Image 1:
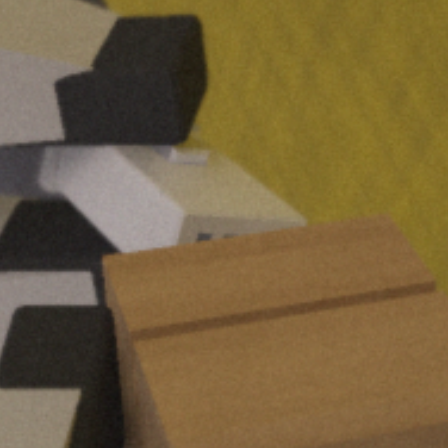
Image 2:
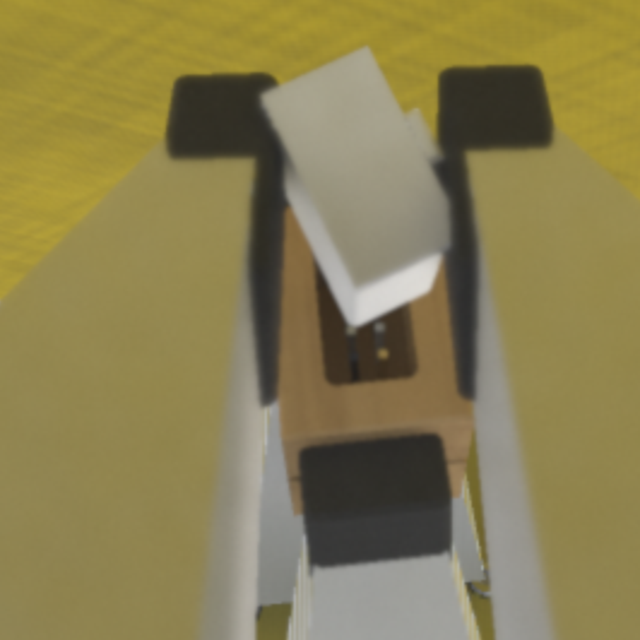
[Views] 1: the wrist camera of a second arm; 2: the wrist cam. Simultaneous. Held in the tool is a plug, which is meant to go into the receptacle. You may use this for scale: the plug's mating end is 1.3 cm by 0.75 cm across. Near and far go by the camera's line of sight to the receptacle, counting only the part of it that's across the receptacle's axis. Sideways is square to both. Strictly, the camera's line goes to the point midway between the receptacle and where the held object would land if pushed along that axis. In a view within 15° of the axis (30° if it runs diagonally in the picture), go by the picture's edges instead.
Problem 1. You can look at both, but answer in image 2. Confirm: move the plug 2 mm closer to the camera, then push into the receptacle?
Not yet. Swing the plug's back end 15° farther from the camera, pivoting on its tip. Turn it 20° clockwise, as seen from its back end. Then make that move, and push it straight in.
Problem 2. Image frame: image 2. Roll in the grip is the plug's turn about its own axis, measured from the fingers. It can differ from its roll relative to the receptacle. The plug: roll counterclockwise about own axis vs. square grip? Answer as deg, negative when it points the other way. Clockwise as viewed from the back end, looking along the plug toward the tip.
24
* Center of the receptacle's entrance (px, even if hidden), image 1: (249, 323)
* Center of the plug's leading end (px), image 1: (237, 256)
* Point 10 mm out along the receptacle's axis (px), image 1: (217, 259)
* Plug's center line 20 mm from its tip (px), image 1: (132, 164)
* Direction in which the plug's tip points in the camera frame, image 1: [0.52, 0.48, -0.71]
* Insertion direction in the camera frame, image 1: [0.29, 0.54, -0.79]
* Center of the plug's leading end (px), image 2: (357, 237)
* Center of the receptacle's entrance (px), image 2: (363, 308)
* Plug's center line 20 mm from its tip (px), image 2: (360, 177)
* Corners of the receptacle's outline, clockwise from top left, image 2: (311, 243), (400, 234), (419, 377), (325, 387)
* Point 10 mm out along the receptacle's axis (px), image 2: (363, 258)
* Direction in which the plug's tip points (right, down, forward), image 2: [-0.01, 0.31, 0.95]
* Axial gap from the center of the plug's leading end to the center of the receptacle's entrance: 10 mm
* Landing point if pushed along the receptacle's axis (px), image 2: (358, 290)
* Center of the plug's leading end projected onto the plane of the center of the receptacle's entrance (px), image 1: (271, 322)
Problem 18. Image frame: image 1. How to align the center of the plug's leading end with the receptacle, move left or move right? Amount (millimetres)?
Left, 2 mm
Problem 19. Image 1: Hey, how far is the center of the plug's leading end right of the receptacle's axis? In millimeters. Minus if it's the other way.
2
